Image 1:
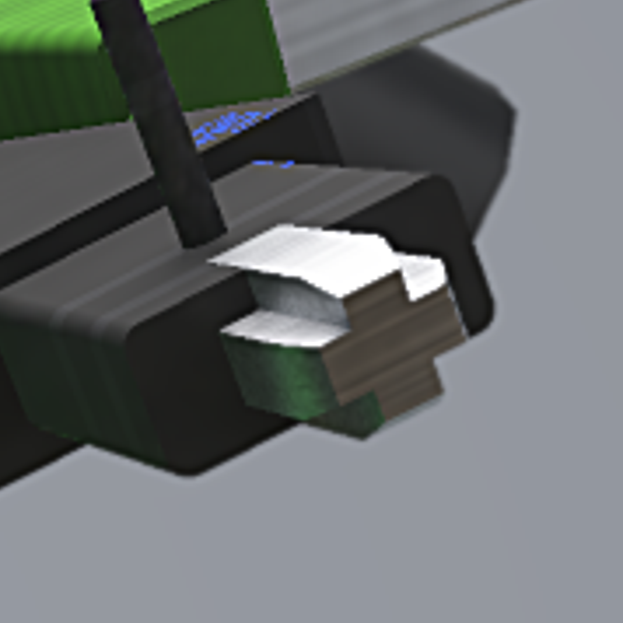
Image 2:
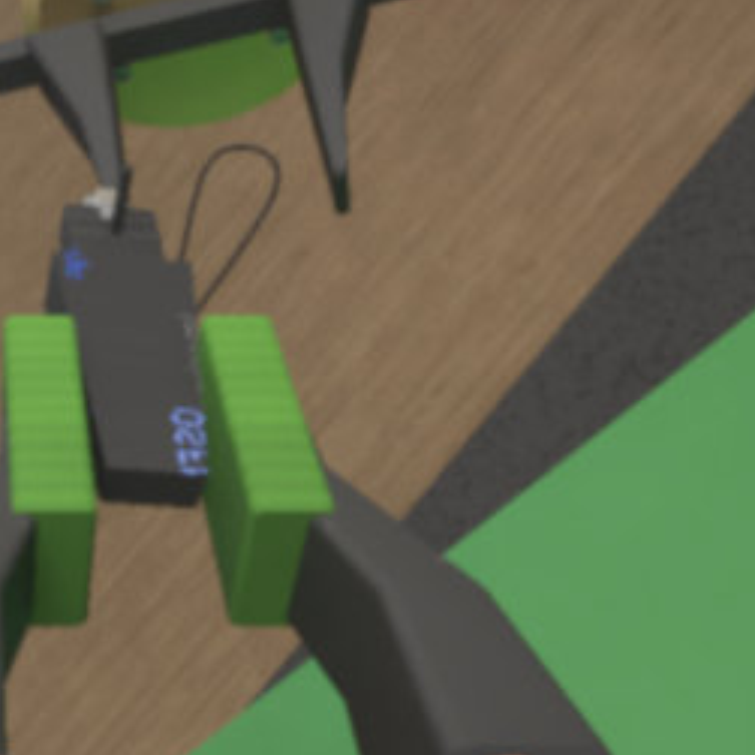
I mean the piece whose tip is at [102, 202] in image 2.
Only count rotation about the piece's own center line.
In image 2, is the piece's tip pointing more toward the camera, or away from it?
Away
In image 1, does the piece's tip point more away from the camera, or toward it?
Toward
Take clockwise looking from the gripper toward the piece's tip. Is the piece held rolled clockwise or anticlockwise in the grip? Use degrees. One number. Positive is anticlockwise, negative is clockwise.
-5
